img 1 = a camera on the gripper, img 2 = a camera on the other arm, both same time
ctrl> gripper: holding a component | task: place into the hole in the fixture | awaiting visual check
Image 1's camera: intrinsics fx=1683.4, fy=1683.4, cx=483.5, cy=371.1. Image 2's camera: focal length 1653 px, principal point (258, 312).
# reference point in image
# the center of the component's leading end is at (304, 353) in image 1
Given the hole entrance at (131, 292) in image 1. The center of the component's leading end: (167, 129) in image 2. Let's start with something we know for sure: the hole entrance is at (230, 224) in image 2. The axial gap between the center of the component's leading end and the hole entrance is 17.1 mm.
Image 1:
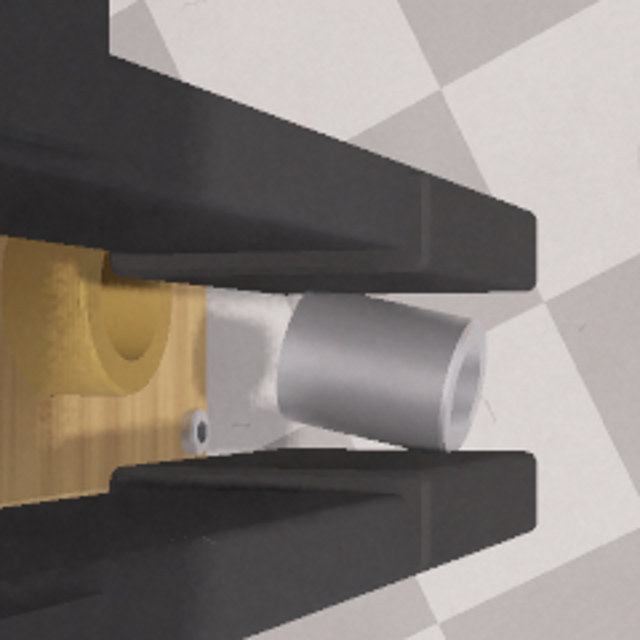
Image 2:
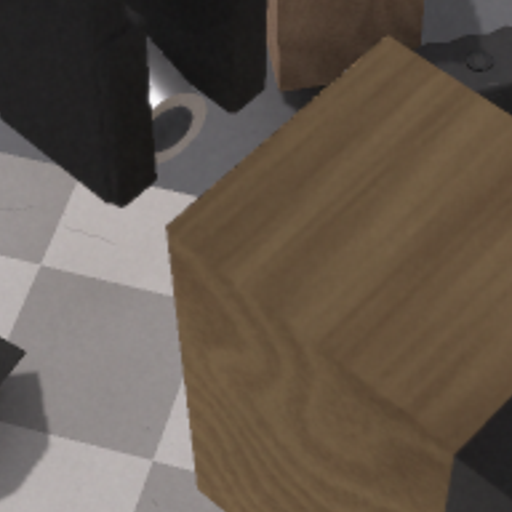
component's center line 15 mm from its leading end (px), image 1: (460, 388)
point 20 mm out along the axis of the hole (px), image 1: (334, 290)
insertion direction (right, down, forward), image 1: [-0.97, 0.00, 0.23]
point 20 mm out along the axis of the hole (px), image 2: (122, 143)
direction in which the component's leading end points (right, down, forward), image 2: [0.57, 0.69, -0.45]
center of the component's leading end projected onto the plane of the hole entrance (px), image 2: (260, 197)
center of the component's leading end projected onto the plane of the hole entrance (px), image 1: (131, 353)

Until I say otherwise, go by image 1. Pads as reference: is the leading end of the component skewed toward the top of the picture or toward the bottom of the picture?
up

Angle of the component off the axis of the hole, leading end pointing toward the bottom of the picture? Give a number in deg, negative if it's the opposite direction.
-12

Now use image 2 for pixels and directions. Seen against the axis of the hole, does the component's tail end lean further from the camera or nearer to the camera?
further

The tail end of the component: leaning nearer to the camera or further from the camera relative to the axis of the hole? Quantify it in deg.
further, 5 degrees
